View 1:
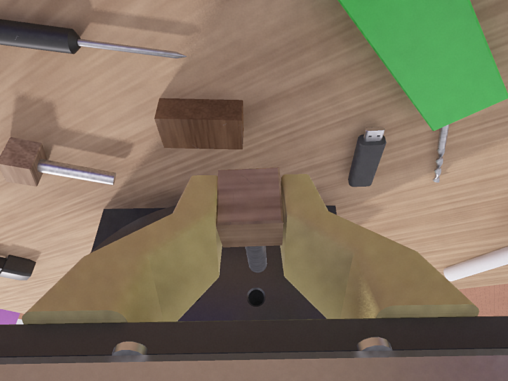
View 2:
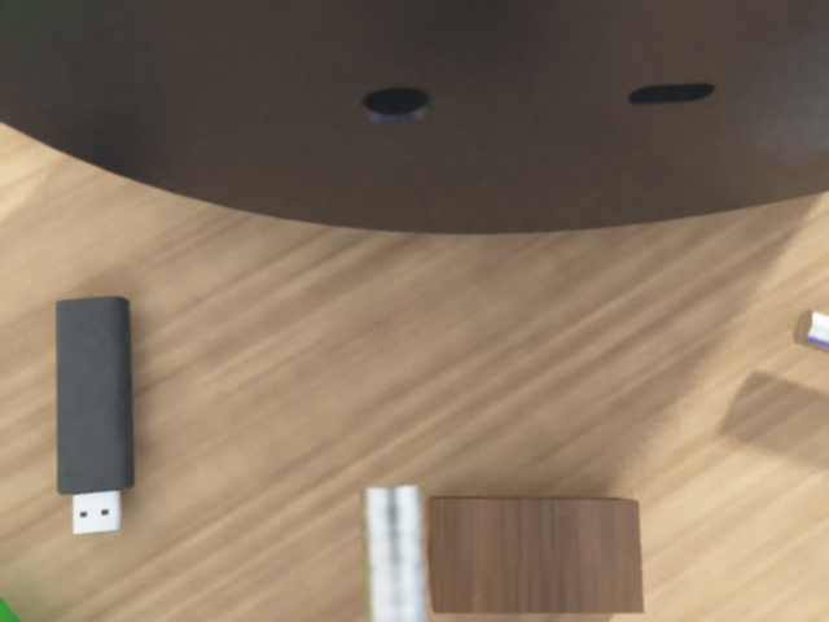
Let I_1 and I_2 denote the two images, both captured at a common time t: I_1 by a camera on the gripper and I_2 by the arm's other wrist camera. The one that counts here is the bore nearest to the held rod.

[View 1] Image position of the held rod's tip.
(257, 263)

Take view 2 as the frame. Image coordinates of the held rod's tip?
(391, 487)

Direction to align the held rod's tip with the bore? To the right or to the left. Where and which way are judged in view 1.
left

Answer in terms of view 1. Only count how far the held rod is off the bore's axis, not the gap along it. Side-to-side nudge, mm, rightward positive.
-3.3 mm

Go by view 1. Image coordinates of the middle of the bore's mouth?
(256, 297)

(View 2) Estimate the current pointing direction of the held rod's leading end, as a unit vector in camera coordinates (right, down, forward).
[-0.06, -0.98, 0.20]

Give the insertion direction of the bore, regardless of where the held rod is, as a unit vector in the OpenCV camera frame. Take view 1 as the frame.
[0.07, 0.53, 0.84]

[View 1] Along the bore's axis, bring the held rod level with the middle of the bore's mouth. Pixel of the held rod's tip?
(262, 294)

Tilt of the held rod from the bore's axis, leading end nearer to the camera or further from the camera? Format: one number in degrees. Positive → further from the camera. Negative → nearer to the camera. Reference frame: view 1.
0.5

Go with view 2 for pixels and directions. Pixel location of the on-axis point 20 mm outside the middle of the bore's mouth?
(408, 278)

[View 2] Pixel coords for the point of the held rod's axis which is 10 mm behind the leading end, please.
(396, 588)

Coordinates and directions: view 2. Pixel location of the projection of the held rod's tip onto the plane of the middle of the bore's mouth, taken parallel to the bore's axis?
(368, 112)

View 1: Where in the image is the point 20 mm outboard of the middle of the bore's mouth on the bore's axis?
(253, 284)

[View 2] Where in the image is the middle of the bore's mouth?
(396, 106)
